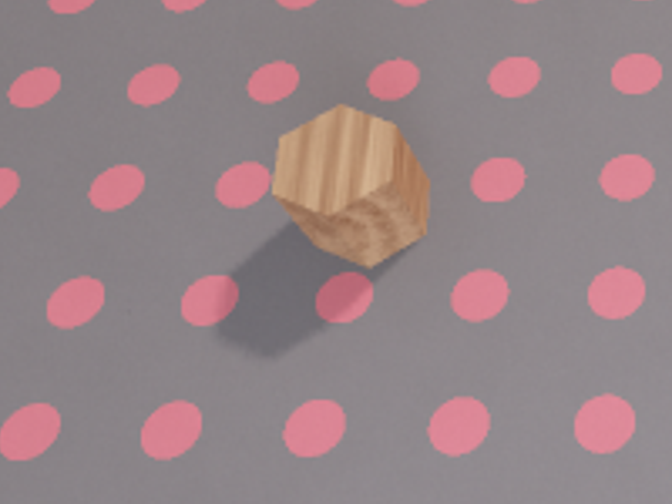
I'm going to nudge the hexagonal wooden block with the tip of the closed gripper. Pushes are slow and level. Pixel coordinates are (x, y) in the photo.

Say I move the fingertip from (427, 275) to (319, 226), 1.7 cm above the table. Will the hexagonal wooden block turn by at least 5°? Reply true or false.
true
